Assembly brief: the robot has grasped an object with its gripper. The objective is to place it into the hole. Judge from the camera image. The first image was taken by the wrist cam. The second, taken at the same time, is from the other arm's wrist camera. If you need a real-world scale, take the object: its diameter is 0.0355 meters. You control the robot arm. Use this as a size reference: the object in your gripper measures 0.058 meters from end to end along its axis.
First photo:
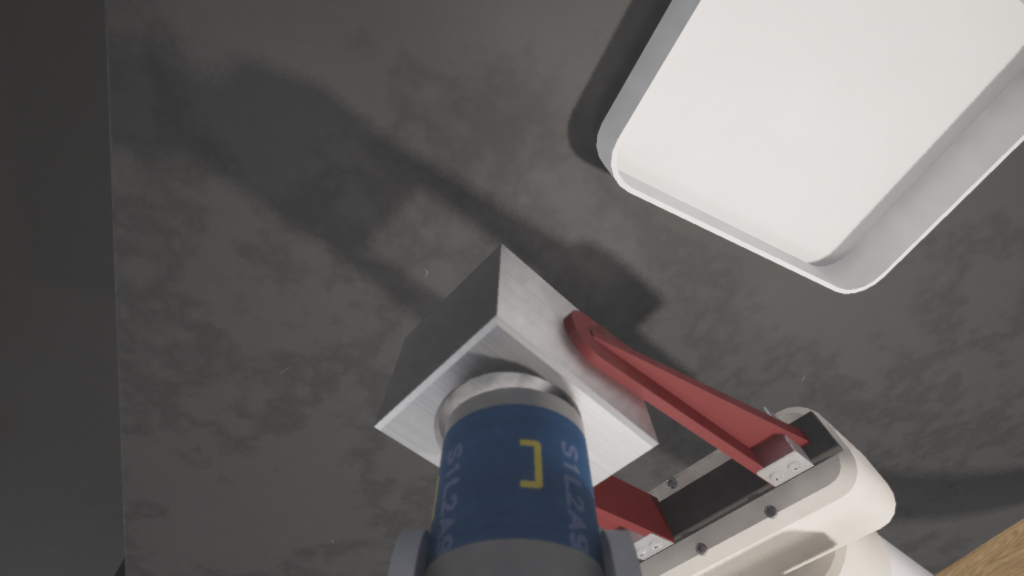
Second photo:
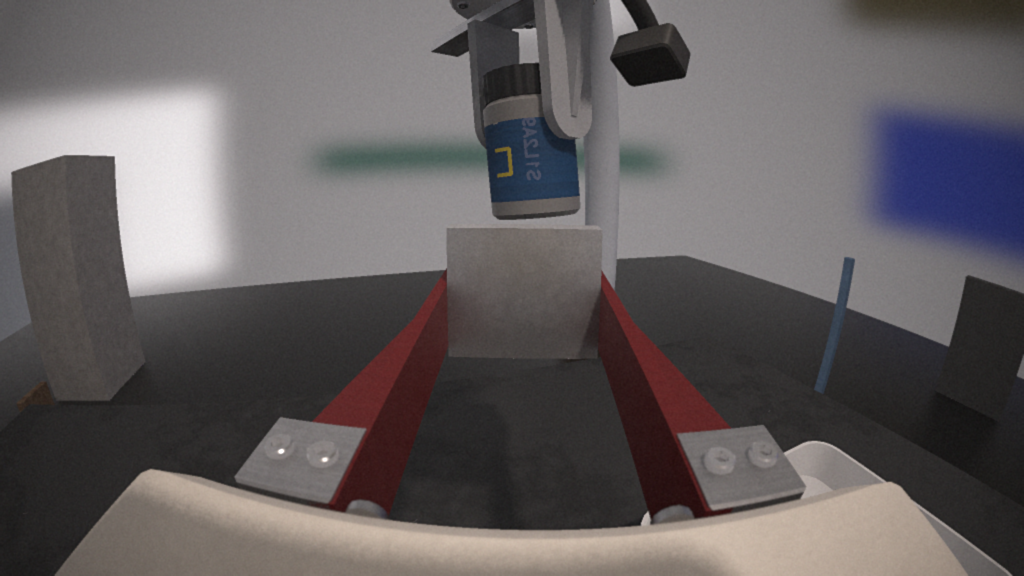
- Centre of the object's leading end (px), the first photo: (514, 428)
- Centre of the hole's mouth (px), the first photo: (508, 430)
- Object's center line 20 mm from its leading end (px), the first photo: (514, 502)
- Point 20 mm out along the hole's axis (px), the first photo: (507, 494)
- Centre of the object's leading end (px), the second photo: (536, 215)
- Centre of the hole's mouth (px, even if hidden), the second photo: (525, 224)
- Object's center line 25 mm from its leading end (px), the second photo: (531, 153)
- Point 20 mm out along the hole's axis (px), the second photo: (526, 174)
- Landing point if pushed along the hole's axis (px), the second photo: (536, 225)
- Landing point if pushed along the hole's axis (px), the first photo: (514, 418)
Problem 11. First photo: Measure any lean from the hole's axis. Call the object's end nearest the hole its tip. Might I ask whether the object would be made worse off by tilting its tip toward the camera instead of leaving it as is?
Yes
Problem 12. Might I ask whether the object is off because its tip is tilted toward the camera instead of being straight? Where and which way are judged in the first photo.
Yes
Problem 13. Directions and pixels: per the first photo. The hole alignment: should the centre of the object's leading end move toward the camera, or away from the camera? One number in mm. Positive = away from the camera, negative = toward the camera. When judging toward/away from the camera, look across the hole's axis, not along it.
4.5
